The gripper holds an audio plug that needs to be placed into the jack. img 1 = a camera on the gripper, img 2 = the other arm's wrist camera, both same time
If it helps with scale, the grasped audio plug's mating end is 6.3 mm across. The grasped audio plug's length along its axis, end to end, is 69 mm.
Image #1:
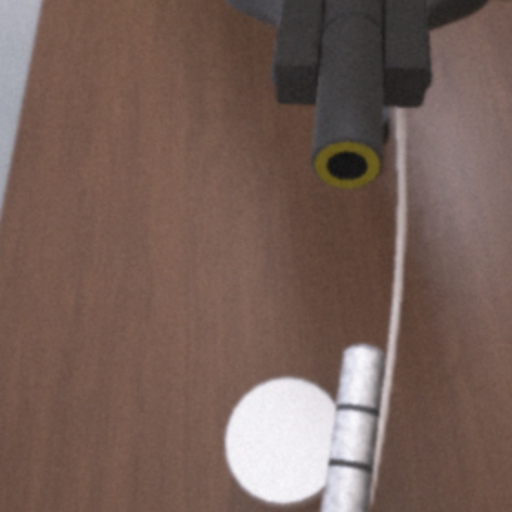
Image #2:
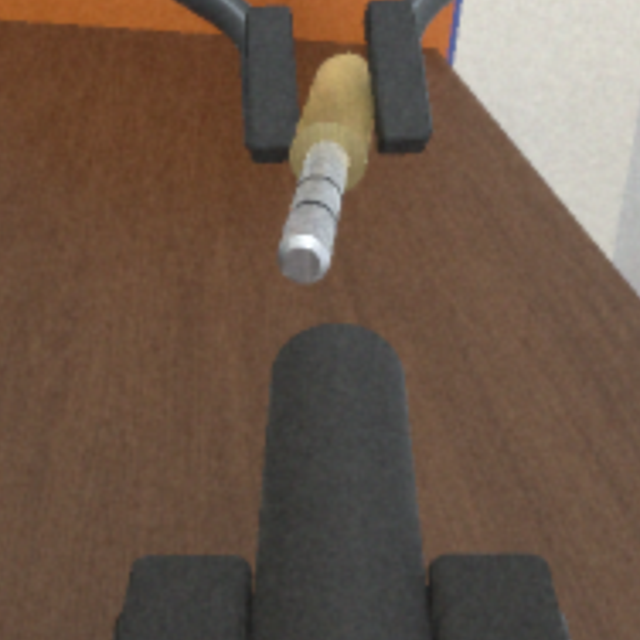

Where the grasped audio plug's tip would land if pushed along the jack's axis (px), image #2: (293, 455)

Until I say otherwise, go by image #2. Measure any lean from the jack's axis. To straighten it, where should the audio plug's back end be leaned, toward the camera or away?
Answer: It should be leaned toward the camera.

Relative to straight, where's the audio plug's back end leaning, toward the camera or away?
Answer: It's leaning away from the camera.

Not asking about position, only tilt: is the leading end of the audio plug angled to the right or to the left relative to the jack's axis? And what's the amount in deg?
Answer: 6.0° left

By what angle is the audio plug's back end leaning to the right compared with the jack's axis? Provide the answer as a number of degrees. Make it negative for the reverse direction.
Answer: 6.0
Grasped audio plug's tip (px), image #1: (365, 349)
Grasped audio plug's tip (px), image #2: (301, 263)
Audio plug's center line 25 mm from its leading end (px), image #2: (324, 172)
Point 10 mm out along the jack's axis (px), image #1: (344, 215)
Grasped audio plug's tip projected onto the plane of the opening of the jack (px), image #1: (368, 200)
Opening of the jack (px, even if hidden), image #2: (337, 376)
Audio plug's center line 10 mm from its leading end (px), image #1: (357, 416)

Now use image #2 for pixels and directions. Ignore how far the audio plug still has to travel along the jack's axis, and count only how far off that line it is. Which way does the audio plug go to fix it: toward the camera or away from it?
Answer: Toward the camera, 9 mm.

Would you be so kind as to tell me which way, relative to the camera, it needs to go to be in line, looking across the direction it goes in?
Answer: Toward the camera
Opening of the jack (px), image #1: (347, 166)
